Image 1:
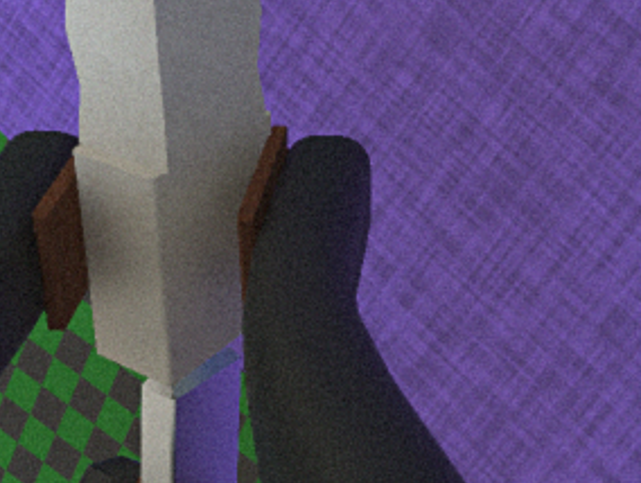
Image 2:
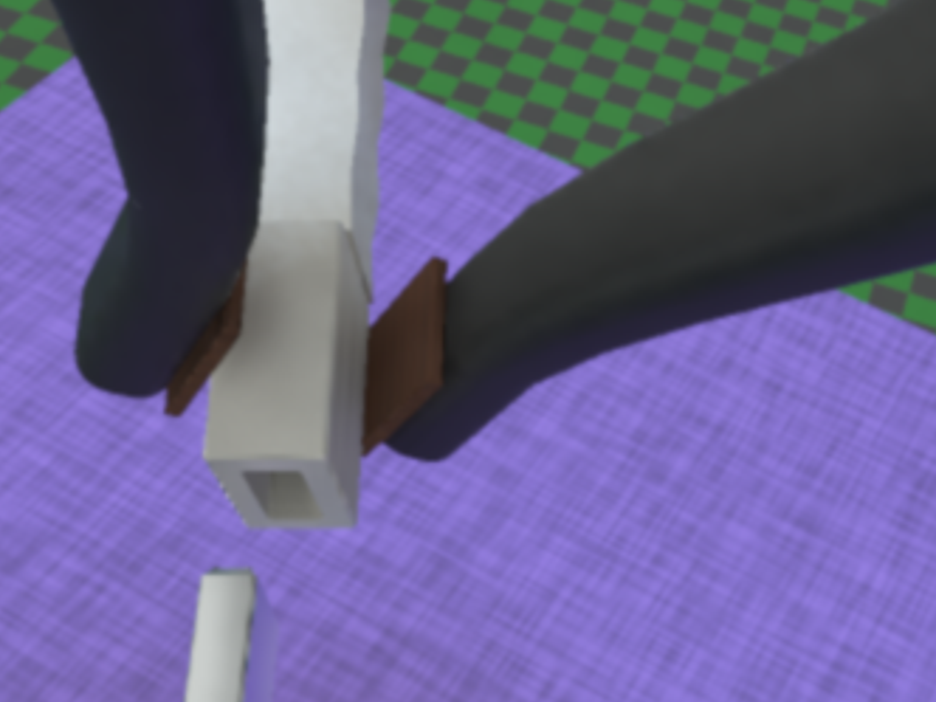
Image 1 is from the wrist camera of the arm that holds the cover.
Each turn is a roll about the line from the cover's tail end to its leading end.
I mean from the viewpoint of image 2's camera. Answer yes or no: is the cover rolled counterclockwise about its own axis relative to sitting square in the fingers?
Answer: Yes
